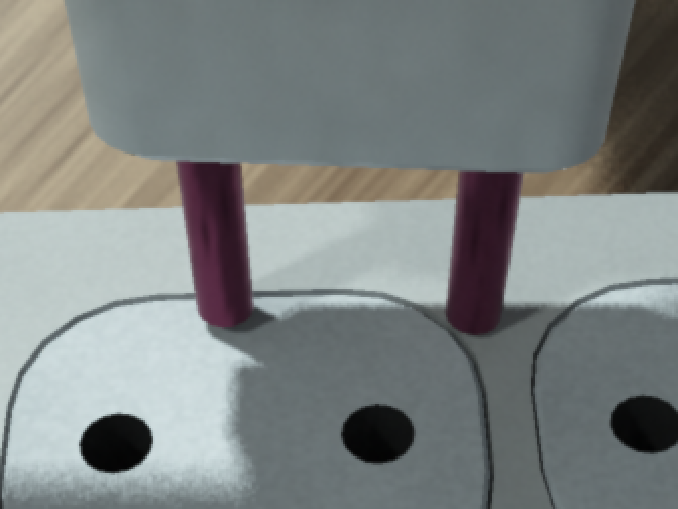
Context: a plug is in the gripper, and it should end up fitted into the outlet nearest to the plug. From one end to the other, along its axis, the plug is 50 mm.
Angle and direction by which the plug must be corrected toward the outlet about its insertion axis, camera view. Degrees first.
3° counterclockwise
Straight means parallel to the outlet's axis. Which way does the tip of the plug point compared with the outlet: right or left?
Left
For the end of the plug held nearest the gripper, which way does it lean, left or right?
right
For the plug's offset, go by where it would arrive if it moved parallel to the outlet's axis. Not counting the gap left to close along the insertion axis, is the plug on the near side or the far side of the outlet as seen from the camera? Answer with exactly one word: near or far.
far
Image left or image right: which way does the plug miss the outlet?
Image right
